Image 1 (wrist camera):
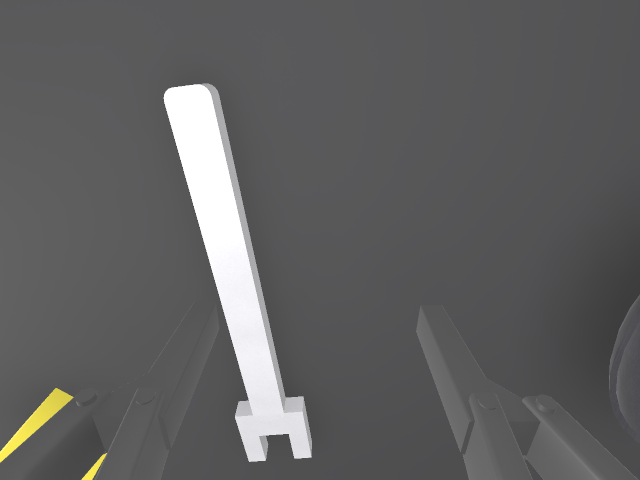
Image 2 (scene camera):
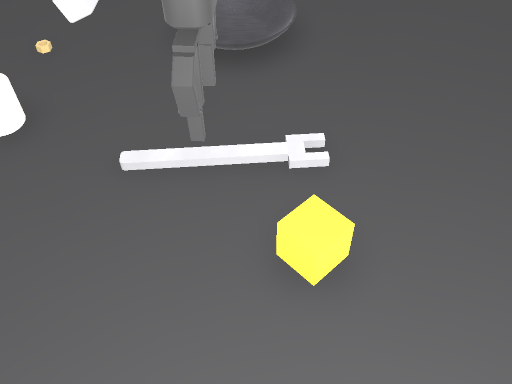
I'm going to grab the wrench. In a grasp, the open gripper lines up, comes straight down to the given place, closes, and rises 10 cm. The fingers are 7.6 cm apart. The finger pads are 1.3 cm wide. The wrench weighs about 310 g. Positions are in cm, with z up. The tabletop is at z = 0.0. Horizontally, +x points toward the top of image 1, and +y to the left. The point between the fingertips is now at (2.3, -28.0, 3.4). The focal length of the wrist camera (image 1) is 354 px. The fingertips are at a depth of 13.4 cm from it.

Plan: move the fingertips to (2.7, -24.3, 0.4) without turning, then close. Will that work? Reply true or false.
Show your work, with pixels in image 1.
Open fingertips: (152, 267) and (321, 270)
Their height above the table: 0.4 cm
Way in: clear.
The fingers overlap it by 0.6 cm from their tips.
Width at the pads: 1.8 cm
Once gripped, the pads press on it about 5° from head-on.
Weight: about 310 g
Center of mass: (250, 330), 3.5 cm horizontally from the middle of where it's gripped
The pads can hold that.
Answer: true
